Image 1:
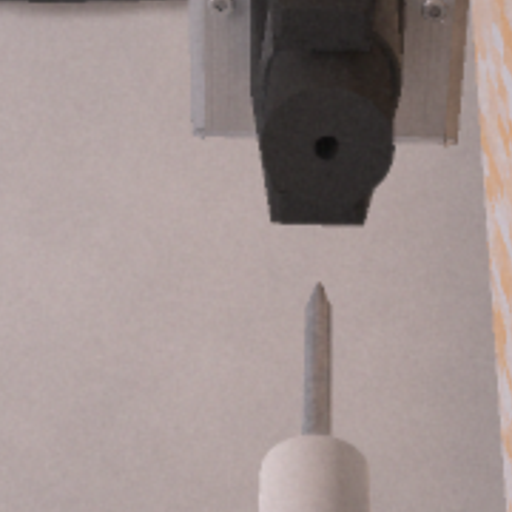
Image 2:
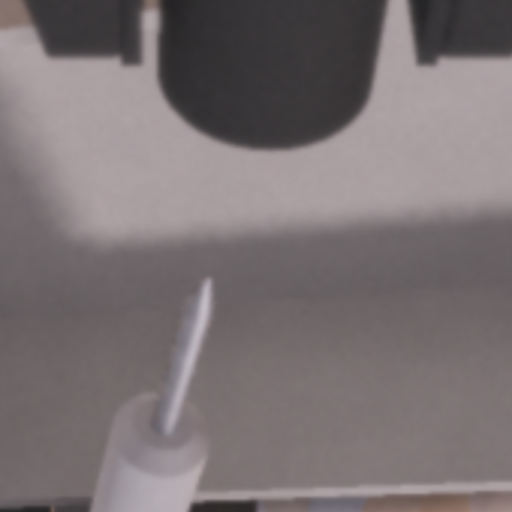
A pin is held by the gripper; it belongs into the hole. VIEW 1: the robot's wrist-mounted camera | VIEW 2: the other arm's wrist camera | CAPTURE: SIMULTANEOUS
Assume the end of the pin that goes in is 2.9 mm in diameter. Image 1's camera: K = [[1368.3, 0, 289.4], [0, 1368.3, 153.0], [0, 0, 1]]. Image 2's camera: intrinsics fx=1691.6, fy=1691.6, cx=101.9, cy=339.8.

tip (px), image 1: (319, 282)
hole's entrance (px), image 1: (327, 148)
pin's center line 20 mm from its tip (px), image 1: (316, 411)
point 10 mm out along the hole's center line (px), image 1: (326, 186)
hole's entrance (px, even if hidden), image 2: (264, 70)
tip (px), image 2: (208, 276)
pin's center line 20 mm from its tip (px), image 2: (173, 393)
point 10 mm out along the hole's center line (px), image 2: (255, 153)
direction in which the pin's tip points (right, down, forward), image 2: [0.13, -0.57, -0.81]
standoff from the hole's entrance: 27 mm
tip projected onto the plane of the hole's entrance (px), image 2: (225, 73)
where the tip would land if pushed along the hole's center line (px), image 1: (324, 169)
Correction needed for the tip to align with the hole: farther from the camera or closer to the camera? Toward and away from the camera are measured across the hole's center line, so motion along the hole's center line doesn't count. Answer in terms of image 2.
farther
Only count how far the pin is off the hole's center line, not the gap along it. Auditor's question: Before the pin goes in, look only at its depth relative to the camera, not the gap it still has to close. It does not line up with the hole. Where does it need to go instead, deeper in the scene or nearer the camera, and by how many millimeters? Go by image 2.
Deeper in the scene, 1 mm
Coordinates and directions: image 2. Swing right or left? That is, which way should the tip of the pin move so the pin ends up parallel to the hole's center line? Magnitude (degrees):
7.4° left
